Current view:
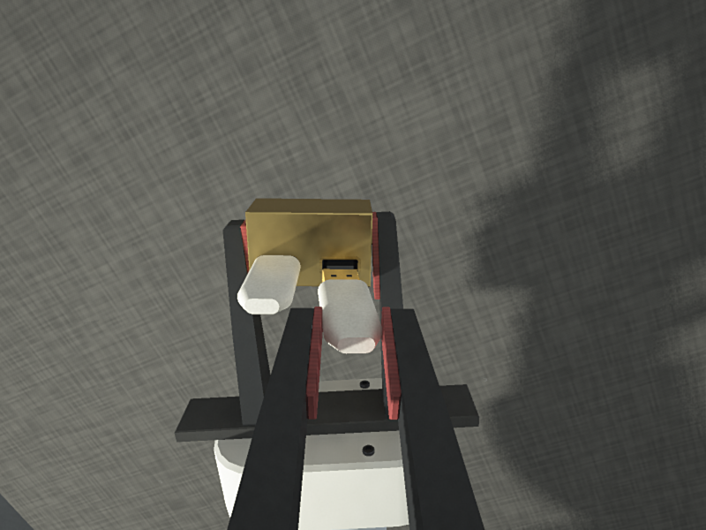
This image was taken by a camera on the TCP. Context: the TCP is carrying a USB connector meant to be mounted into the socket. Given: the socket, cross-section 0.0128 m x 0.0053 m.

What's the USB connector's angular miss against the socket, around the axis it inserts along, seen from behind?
3 degrees clockwise
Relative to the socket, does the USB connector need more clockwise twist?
No.
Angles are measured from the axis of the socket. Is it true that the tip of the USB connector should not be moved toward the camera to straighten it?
Yes
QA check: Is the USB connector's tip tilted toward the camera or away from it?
The tip is tilted 2° toward the camera.
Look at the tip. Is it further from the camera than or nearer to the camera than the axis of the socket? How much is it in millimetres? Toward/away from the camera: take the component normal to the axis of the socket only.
further, 1.9 mm
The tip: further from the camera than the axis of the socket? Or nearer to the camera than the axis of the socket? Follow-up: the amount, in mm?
further, 1.9 mm
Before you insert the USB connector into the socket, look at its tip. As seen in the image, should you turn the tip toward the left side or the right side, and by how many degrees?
The right side, 7 degrees
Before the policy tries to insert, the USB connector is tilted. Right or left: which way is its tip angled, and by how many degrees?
Left, 7 degrees
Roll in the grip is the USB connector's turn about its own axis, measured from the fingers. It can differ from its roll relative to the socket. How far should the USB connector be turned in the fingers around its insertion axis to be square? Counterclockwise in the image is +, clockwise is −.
3°
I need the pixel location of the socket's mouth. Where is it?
[340, 266]
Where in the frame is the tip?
[339, 274]
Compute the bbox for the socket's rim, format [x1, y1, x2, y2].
[322, 259, 358, 273]
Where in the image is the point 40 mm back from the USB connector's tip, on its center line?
[354, 335]
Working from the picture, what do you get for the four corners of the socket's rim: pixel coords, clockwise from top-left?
[322, 259], [358, 259], [357, 273], [322, 272]
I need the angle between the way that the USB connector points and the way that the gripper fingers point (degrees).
10 degrees
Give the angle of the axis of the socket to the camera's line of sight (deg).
21 degrees
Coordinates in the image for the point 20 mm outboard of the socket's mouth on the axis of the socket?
[339, 289]
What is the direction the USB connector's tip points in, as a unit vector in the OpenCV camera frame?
[-0.13, -0.40, 0.91]
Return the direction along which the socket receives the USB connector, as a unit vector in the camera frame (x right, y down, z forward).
[-0.01, -0.36, 0.93]
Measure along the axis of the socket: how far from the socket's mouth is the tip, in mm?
3.6 mm
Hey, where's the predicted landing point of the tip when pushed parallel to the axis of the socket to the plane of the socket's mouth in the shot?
[339, 271]
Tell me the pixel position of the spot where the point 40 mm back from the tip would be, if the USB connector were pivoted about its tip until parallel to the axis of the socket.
[337, 330]
